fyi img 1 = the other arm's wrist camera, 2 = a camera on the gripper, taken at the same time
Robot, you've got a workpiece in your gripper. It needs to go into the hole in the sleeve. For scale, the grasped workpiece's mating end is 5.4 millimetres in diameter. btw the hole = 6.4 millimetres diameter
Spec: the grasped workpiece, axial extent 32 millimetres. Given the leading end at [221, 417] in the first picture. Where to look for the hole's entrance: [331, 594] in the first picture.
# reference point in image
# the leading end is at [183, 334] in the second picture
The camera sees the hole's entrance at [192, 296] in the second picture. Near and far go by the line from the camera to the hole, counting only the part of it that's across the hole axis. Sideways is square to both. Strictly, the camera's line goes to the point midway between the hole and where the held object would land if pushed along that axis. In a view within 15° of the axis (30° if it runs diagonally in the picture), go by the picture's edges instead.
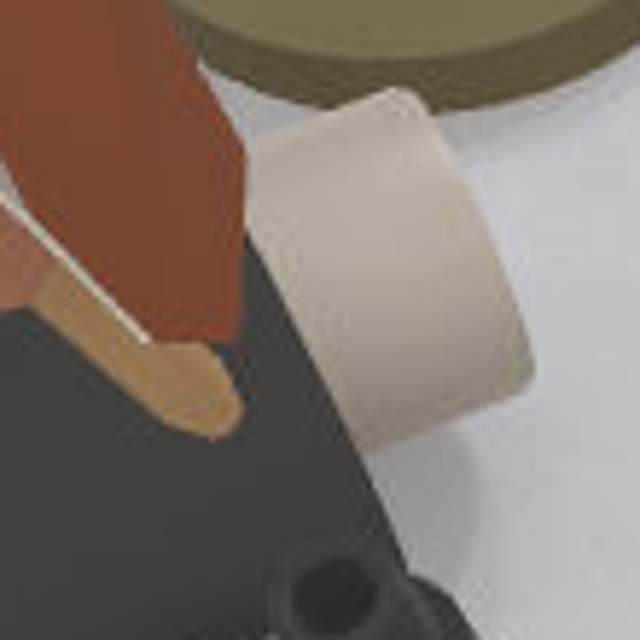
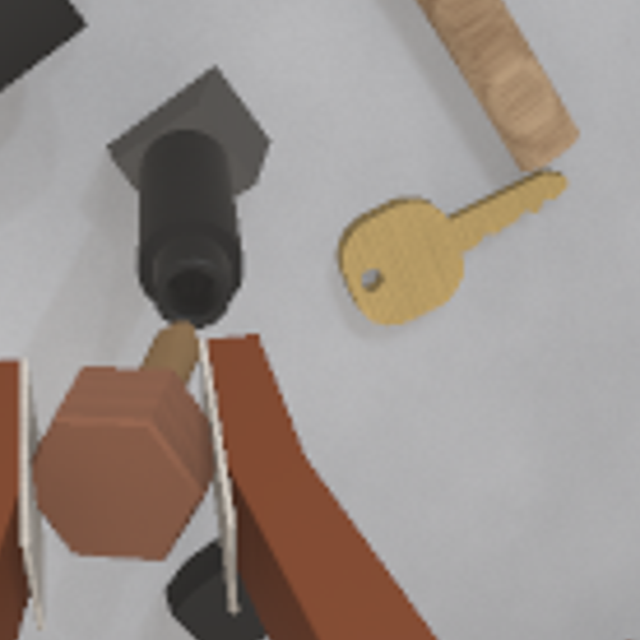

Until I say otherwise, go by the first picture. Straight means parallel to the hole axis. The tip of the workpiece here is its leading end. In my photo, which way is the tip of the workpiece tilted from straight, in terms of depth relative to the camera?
Toward the camera
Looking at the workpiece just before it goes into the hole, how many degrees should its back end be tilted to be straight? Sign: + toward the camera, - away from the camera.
+8°
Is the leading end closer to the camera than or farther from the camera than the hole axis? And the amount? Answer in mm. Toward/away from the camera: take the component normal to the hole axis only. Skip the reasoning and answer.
3 mm farther
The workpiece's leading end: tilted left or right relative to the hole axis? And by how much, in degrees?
11 degrees right
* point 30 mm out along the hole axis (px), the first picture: [141, 330]
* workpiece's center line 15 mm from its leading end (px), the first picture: [69, 281]
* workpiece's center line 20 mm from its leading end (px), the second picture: [140, 425]
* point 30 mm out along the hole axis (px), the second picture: [198, 418]
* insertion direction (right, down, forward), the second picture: [0.10, -0.39, 0.92]
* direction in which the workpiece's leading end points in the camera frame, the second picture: [0.32, -0.40, 0.86]
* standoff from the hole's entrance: 17 mm
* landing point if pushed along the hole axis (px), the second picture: [180, 273]
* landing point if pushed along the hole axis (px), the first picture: [320, 555]
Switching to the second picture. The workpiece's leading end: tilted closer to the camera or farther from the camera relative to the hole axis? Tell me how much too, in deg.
1 degree closer
